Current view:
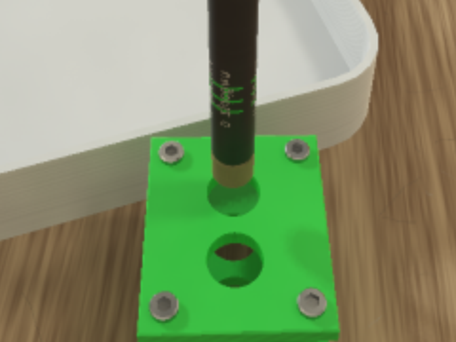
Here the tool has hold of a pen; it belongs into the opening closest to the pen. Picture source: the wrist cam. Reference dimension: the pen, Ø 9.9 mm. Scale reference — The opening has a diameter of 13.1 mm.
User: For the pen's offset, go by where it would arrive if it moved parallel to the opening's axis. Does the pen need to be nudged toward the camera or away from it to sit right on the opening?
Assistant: Away from it

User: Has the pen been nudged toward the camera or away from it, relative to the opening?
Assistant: Toward it
